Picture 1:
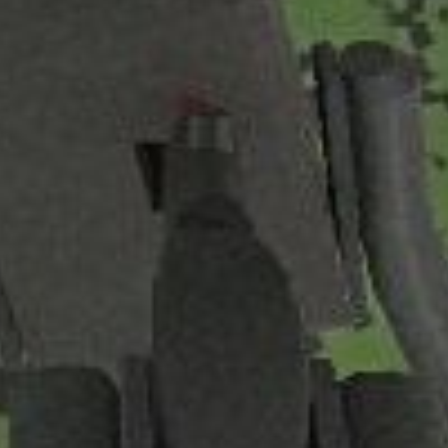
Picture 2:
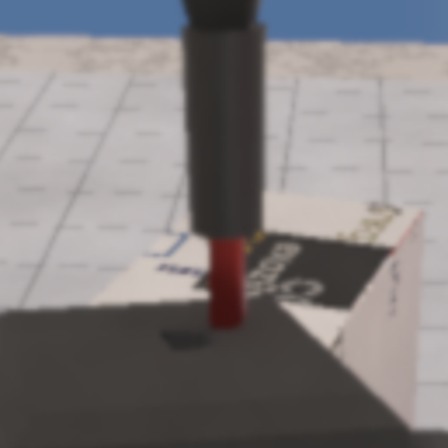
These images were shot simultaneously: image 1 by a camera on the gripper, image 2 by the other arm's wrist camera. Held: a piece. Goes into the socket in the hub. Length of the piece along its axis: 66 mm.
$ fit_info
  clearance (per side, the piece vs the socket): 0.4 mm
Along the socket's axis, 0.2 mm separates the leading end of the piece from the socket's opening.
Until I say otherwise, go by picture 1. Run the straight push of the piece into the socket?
No. Turn the piece 17° counterclockwise, as seen from its tail end. Shift the piece 3.5 mm left and 4.6 mm away from the camera. Then guide it straight in.
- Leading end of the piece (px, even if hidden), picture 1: (197, 125)
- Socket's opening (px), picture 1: (161, 174)
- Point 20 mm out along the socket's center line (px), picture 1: (168, 287)
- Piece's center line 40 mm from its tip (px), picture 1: (220, 368)
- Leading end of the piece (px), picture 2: (228, 322)
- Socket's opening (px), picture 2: (188, 338)
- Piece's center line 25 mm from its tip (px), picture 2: (223, 39)
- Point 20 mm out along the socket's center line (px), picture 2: (183, 106)
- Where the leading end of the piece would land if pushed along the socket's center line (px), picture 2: (228, 324)
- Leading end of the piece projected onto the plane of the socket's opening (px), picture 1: (197, 124)
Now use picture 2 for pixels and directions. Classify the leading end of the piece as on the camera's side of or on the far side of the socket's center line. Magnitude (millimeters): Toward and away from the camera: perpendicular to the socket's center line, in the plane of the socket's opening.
Far side, 4.6 mm
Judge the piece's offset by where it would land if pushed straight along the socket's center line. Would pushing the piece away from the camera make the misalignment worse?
Yes
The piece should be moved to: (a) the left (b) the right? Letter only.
a
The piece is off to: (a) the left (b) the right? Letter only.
b
